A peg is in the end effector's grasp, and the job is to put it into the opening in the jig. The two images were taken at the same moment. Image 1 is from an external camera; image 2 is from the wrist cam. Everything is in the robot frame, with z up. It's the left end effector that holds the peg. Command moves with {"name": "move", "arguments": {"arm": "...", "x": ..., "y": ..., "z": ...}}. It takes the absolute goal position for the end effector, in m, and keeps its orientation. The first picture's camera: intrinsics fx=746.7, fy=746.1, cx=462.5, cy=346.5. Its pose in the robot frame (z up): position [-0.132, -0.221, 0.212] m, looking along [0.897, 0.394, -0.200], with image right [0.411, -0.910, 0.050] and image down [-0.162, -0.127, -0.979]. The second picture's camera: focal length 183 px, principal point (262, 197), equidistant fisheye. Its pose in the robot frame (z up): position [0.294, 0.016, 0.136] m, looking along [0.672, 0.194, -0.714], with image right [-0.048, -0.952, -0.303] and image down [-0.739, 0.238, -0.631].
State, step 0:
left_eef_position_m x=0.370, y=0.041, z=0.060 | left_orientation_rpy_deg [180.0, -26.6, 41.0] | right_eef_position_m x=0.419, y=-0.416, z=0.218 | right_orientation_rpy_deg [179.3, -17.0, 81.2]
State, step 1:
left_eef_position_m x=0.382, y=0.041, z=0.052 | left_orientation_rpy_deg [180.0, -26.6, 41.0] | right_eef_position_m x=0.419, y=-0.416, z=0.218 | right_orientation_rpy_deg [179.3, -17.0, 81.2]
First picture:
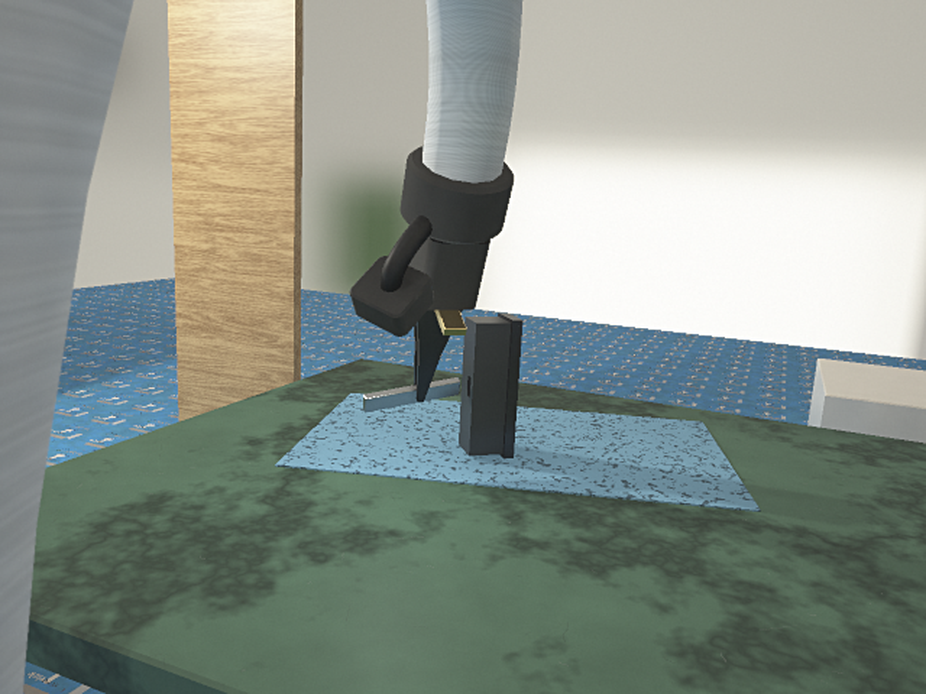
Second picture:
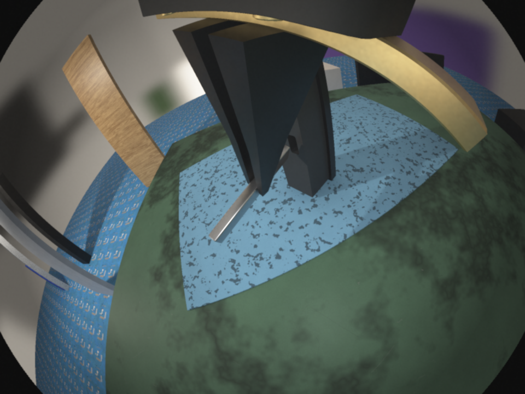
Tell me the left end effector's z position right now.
0.052 m

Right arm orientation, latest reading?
[179.3, -17.0, 81.2]
